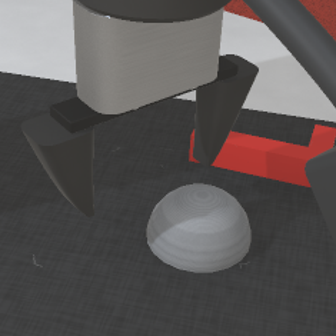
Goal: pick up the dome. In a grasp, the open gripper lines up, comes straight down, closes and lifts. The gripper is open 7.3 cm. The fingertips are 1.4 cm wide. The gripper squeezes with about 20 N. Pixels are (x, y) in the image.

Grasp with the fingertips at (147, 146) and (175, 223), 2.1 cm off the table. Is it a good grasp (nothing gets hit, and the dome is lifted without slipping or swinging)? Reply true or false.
false
